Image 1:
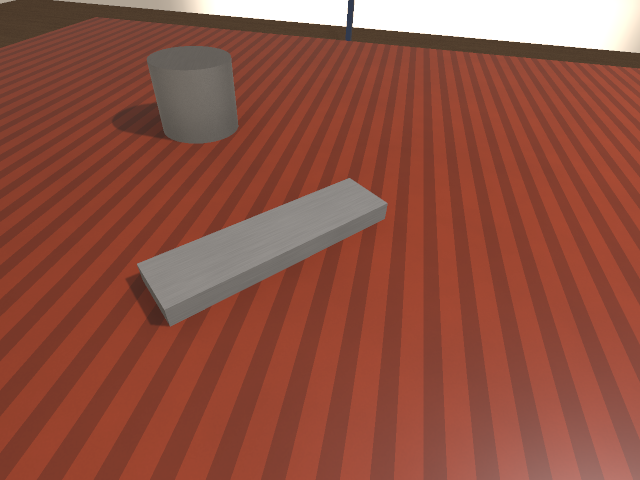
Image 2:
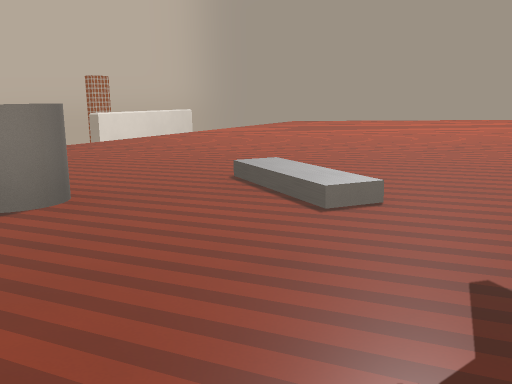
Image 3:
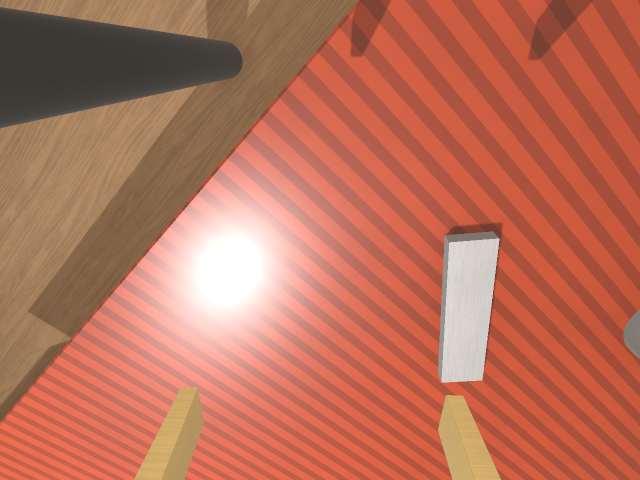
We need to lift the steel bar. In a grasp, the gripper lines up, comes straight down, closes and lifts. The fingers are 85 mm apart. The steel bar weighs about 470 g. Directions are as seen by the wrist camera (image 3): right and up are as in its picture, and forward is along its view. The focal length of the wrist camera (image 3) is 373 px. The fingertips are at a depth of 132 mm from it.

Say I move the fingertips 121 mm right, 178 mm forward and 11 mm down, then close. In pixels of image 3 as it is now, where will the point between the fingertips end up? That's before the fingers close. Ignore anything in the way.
[465, 325]

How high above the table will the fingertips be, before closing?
6 mm

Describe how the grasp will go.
It's held firmly, and lifts cleanly.

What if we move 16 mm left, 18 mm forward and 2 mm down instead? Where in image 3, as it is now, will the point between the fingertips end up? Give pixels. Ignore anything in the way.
[280, 394]

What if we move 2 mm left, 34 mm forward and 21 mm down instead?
[315, 422]

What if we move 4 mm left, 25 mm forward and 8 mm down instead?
[310, 400]

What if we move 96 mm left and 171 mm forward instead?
[202, 313]

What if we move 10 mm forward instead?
[320, 398]

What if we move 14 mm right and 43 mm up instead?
[360, 287]

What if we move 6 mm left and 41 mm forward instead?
[308, 369]

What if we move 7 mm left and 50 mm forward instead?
[305, 363]
